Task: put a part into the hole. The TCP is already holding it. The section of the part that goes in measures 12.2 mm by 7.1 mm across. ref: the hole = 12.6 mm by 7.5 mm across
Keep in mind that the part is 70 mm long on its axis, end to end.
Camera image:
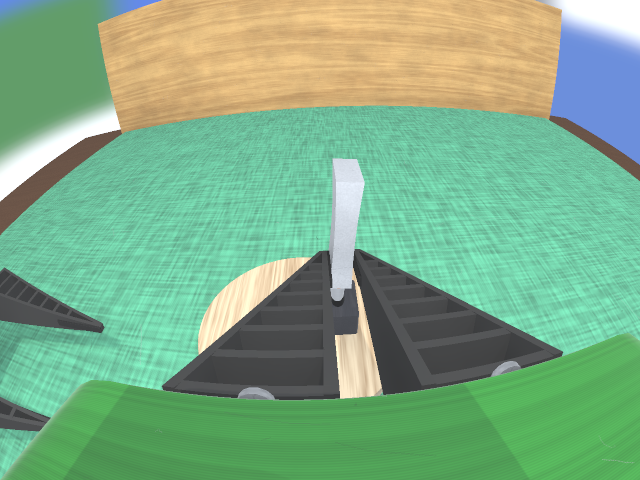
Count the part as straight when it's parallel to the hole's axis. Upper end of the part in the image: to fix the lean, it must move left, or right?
left
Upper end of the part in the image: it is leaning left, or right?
right
